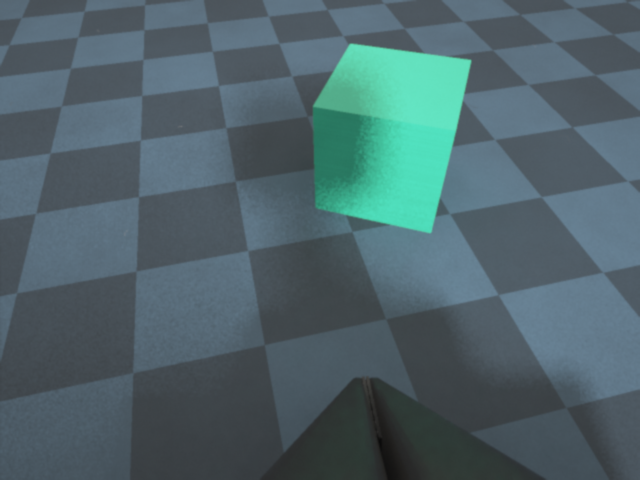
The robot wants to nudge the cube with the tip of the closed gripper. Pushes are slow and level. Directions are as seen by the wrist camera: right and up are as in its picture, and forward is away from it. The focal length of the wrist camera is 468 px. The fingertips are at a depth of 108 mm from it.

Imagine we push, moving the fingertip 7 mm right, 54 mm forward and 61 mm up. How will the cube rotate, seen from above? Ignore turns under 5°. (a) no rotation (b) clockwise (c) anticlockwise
b

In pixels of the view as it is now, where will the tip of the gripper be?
(369, 178)

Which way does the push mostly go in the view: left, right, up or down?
up

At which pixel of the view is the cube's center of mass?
(390, 137)
